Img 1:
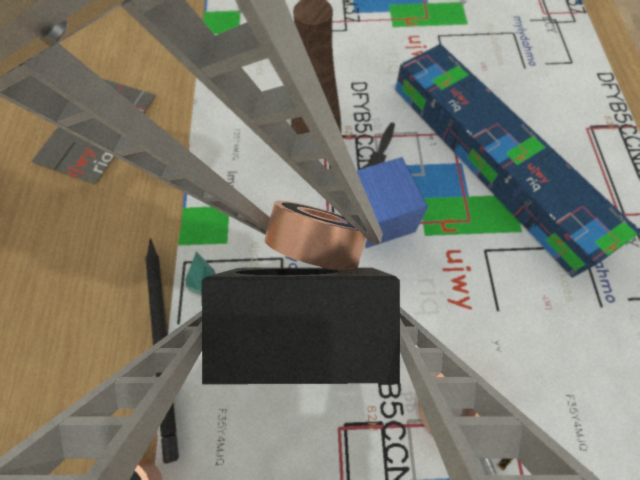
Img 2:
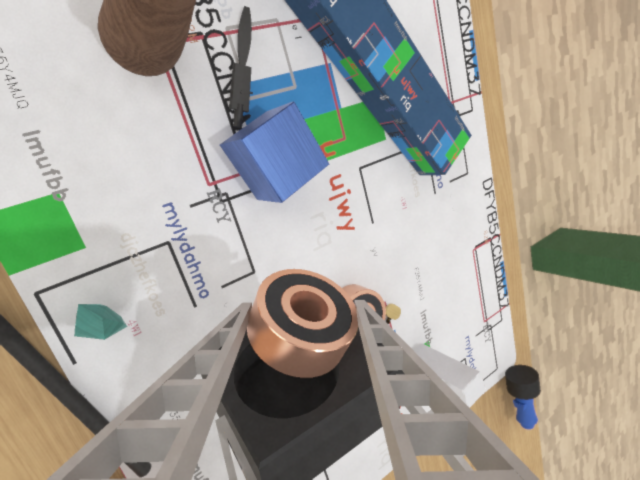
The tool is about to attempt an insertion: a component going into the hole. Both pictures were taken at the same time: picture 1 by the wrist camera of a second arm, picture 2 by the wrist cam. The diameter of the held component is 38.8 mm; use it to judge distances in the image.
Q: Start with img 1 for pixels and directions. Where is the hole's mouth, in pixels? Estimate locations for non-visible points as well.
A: [287, 271]
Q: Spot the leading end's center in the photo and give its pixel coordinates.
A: [311, 252]
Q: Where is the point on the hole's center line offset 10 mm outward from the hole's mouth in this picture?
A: [287, 245]
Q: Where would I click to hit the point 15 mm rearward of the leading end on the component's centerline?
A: [322, 216]
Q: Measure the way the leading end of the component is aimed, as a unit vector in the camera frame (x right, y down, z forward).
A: [-0.28, 0.94, 0.20]
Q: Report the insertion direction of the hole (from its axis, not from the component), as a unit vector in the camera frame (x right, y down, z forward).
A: [0.00, 1.00, 0.00]
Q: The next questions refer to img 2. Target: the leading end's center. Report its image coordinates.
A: [296, 332]
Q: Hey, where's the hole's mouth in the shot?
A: [286, 368]
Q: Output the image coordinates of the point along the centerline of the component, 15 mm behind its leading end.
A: [309, 306]
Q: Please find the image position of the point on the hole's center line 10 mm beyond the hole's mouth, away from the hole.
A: [284, 351]
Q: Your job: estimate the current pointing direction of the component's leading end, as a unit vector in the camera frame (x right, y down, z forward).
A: [-0.33, 0.75, 0.58]
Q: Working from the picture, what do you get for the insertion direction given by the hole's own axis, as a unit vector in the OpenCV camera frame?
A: [0.02, 0.80, 0.60]
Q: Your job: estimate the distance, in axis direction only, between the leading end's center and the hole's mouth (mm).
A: 7.3 mm
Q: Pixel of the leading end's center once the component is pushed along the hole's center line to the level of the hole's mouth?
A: [297, 344]
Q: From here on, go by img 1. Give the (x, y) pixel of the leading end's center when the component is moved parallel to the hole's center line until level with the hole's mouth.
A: [311, 270]
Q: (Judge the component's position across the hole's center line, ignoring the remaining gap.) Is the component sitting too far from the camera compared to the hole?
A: Yes
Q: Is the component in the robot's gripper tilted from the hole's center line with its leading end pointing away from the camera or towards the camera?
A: Away
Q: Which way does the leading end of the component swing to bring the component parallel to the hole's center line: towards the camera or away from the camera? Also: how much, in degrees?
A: Towards, 13°
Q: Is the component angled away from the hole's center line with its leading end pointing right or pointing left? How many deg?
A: Left, 16°
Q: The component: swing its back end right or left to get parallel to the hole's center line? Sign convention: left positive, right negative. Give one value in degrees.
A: 16
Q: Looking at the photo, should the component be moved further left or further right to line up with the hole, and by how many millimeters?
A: Further left, 9.6 mm
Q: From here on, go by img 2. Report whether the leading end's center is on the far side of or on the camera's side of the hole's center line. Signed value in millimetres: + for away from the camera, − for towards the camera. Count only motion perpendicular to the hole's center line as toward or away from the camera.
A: 10.4
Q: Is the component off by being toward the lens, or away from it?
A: Away from the lens, 10.4 mm.
